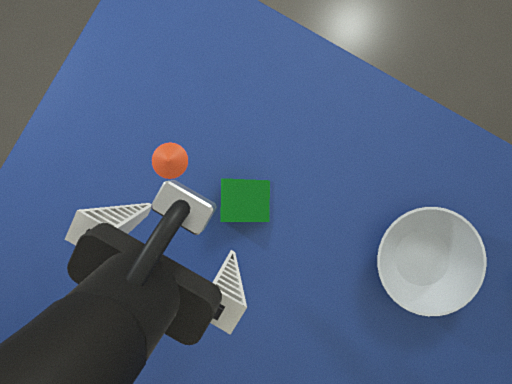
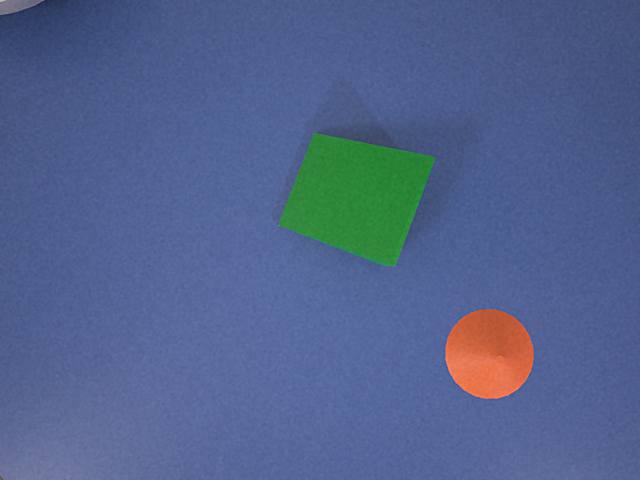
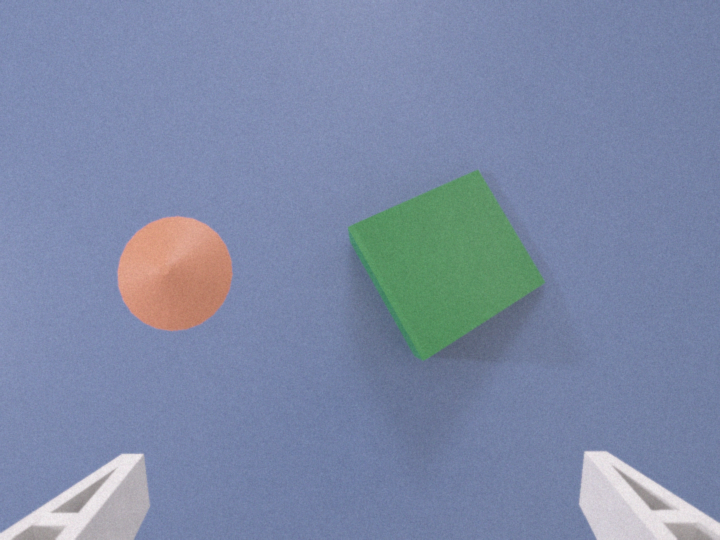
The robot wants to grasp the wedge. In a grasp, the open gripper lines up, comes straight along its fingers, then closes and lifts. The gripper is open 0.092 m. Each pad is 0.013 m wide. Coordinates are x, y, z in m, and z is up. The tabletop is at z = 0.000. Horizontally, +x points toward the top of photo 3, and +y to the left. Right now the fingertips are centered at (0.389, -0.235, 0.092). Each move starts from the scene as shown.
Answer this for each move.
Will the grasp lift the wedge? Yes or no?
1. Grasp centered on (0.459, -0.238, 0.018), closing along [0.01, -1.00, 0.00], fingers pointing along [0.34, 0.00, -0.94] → No
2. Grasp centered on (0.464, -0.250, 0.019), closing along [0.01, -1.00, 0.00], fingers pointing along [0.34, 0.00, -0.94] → No
